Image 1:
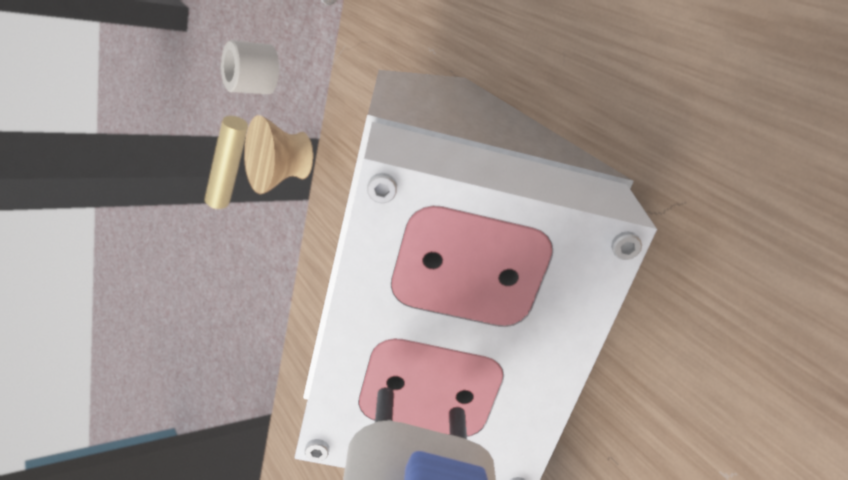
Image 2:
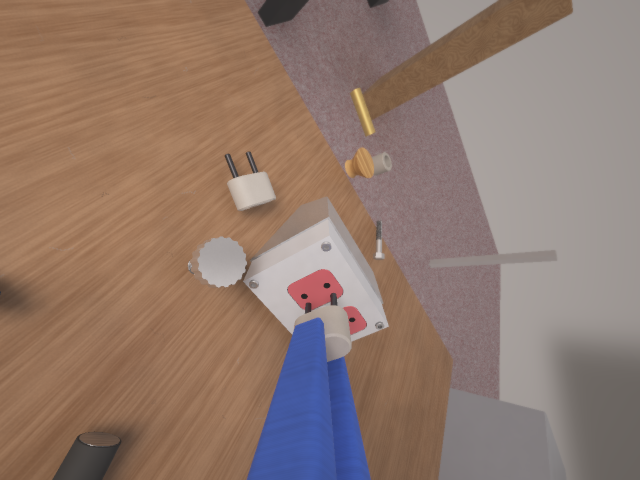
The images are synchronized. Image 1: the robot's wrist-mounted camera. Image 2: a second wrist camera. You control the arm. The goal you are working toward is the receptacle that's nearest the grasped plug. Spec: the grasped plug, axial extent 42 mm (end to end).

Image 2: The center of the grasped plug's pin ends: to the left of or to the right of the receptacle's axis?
Right

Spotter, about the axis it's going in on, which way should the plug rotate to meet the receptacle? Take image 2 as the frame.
Counterclockwise

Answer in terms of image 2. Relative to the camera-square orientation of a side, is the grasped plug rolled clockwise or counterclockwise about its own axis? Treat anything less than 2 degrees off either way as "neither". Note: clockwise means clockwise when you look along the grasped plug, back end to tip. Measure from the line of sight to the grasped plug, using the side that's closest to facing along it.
Counterclockwise

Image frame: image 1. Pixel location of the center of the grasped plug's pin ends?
(421, 402)

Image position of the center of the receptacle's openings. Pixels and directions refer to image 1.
(430, 390)

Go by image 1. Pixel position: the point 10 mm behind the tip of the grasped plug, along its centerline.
(421, 430)

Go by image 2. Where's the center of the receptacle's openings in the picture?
(315, 291)

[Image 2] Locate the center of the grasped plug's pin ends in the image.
(320, 299)

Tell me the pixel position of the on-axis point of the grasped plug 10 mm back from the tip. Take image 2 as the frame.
(320, 309)

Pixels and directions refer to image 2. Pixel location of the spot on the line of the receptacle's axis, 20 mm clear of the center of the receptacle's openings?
(314, 311)

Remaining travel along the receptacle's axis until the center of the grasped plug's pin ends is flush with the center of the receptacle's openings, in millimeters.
8.3 mm

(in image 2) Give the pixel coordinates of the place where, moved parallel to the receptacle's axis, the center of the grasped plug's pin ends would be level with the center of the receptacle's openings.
(320, 291)

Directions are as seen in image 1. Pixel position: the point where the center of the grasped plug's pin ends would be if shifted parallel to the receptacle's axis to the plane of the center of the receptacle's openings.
(421, 380)

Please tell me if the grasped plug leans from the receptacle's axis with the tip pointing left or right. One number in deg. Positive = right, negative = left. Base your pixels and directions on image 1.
0
